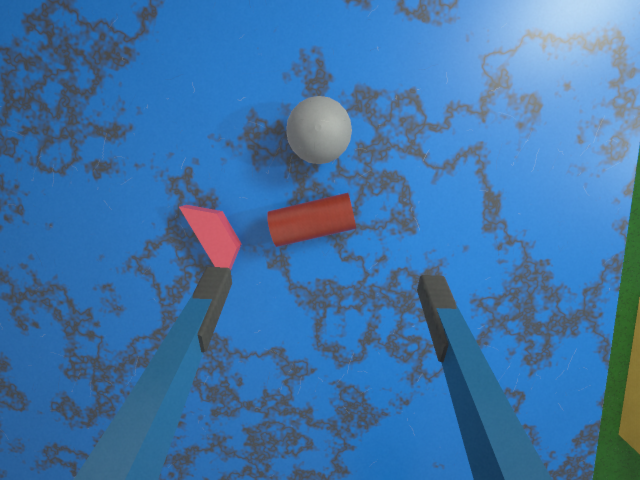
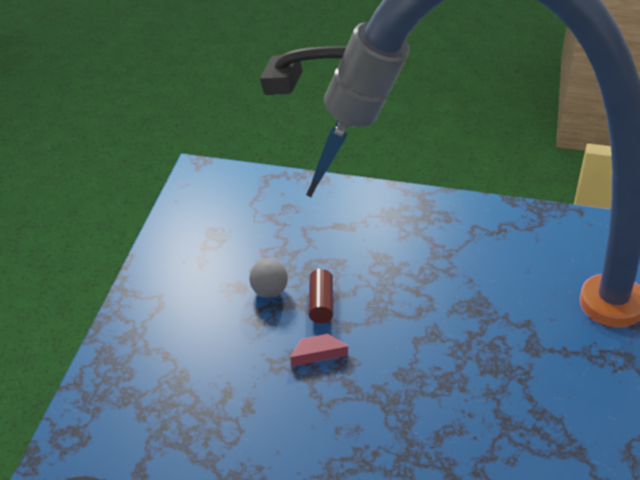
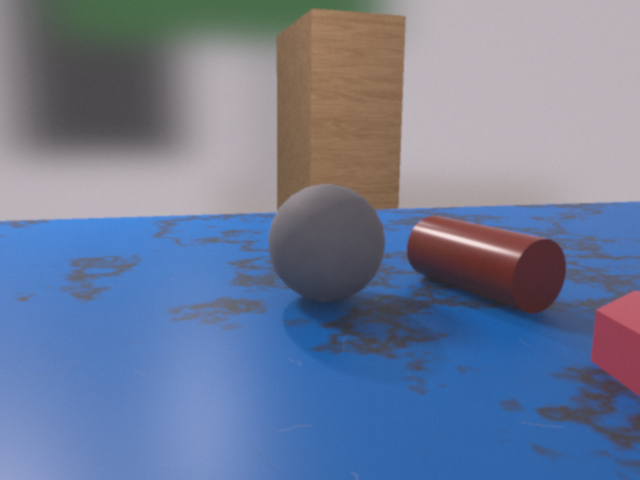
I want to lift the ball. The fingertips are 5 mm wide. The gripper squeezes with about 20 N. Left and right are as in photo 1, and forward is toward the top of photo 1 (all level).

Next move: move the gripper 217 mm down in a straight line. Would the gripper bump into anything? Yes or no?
Yes
